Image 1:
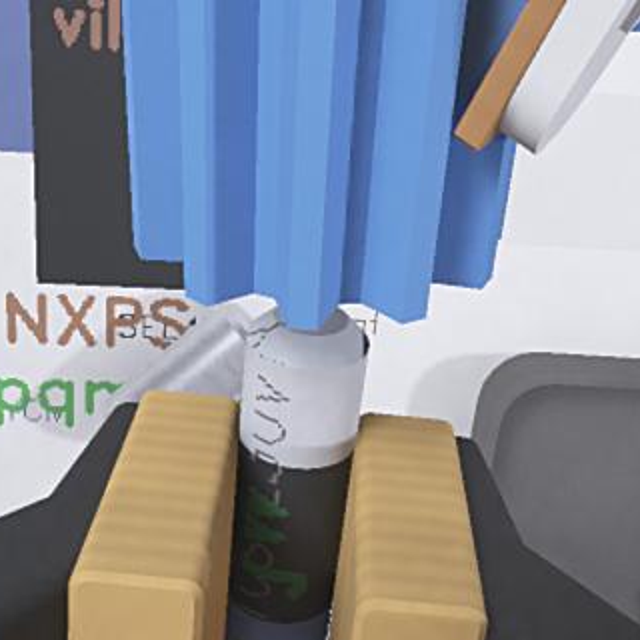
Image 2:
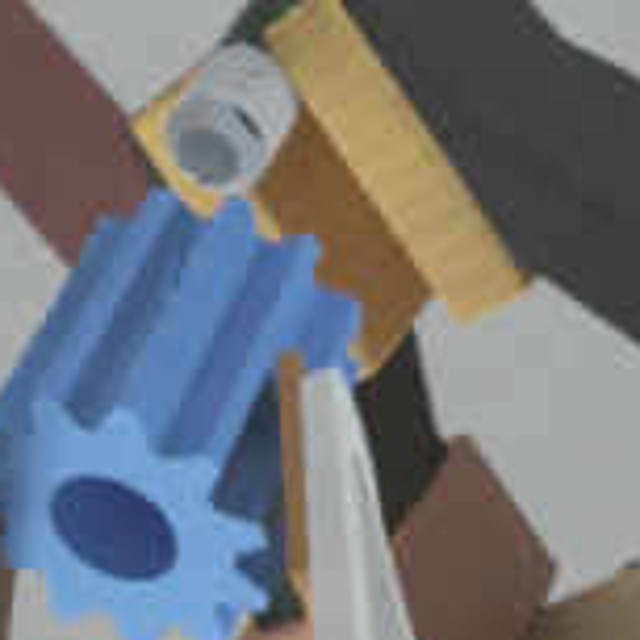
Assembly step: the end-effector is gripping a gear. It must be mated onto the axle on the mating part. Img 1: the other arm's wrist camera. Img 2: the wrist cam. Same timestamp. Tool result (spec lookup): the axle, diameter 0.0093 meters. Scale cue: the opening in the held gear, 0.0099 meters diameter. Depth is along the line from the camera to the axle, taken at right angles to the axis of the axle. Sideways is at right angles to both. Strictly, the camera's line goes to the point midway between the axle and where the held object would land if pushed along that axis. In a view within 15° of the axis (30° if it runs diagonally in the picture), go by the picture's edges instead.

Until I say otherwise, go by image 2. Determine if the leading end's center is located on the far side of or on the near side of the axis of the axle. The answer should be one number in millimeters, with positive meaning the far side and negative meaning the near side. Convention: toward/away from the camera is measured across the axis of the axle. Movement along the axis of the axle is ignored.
3.2
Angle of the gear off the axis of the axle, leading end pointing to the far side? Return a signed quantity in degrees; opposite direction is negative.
-4
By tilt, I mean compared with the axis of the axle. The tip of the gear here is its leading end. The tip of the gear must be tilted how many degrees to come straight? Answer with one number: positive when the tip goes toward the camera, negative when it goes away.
-4°
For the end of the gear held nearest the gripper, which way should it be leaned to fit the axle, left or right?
left
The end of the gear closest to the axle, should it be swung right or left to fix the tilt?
It should be swung right.
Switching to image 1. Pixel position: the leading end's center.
(318, 229)
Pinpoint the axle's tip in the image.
(310, 316)
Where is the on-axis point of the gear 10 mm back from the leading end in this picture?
(327, 76)
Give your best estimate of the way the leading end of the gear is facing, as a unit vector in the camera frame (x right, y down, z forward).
[-0.07, 0.75, 0.66]
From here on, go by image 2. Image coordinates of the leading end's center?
(223, 307)
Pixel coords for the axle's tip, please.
(207, 156)
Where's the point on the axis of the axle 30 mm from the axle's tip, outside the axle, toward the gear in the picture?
(59, 387)
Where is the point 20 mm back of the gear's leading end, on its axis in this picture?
(129, 496)
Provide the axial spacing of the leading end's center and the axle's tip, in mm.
10.7 mm
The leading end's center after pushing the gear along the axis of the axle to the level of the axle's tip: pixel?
(267, 230)
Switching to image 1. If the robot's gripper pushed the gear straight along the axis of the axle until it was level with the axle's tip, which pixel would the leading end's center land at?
(302, 372)
